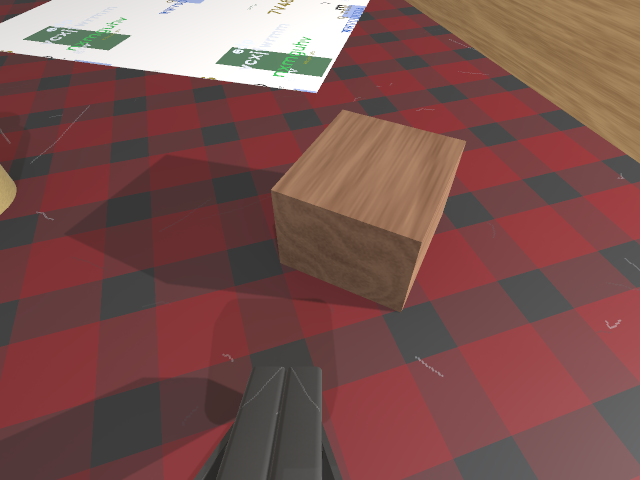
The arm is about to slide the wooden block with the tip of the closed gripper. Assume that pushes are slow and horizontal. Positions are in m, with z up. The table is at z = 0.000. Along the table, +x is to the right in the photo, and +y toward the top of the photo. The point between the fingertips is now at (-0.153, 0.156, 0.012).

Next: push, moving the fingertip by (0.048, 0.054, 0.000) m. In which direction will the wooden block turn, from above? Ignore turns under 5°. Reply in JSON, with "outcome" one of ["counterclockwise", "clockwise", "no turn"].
{"outcome": "counterclockwise"}

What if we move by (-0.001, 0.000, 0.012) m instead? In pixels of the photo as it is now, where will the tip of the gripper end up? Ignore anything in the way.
(279, 365)

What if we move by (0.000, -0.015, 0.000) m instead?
(283, 441)

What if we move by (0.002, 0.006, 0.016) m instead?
(293, 336)

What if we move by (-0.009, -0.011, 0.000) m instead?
(249, 423)
